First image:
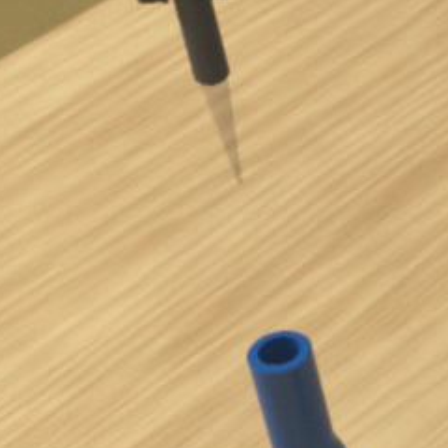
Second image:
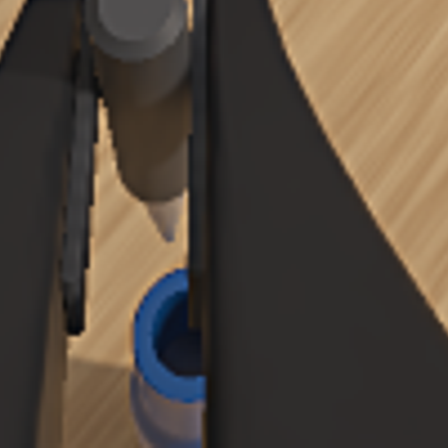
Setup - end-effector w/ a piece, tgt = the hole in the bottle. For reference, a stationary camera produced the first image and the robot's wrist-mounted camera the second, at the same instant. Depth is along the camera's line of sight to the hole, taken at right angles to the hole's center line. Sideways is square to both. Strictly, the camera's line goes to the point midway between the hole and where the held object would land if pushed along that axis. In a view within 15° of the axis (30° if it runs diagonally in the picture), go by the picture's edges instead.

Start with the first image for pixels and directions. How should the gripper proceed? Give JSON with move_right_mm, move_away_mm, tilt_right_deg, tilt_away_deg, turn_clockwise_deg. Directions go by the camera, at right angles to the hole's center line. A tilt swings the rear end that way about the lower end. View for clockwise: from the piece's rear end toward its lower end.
{"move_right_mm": -1.2, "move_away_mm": 0.3, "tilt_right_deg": 0, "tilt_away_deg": 0, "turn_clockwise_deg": 0}
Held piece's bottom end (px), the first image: [239, 182]
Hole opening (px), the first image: [279, 350]
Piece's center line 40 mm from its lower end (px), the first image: [198, 20]
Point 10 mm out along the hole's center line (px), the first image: [270, 317]
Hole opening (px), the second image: [190, 332]
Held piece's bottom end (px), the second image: [169, 236]
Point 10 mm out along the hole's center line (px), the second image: [189, 314]
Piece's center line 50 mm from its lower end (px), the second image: [146, 77]
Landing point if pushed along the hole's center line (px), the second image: [181, 333]
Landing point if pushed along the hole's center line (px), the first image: [284, 350]
